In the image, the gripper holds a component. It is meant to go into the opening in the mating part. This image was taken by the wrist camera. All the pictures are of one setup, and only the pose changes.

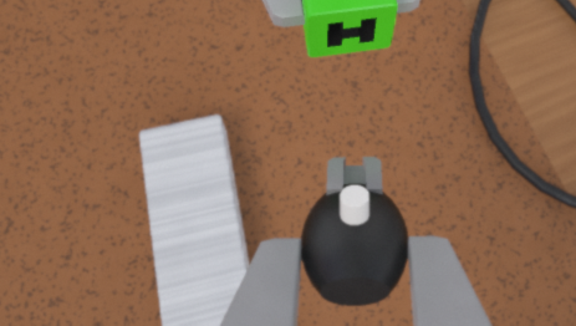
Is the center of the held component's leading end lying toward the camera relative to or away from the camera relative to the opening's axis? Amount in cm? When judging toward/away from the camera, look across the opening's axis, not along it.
toward, 0.02 cm
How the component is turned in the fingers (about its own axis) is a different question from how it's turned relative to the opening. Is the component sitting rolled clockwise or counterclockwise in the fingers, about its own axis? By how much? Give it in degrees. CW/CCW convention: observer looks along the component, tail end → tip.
0°
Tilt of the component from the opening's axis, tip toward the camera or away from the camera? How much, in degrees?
away, 29°

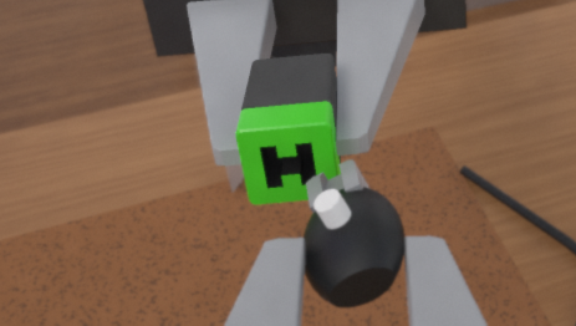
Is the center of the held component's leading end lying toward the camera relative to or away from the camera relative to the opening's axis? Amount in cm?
toward, 0.12 cm
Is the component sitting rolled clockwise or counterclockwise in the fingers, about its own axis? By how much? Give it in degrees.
counterclockwise, 24°
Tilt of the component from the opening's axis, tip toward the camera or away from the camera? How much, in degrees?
away, 2°

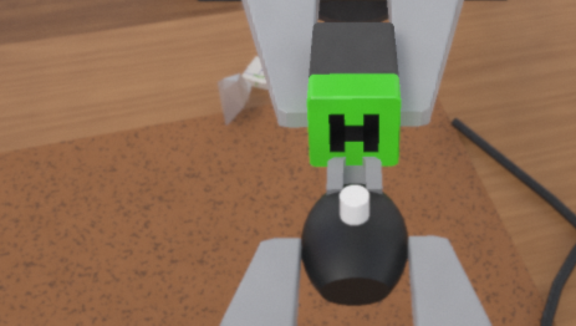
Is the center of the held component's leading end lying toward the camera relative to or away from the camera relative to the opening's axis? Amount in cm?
0.00 cm
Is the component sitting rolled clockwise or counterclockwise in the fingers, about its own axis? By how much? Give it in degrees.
0°
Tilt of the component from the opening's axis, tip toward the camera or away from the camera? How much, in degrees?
0°
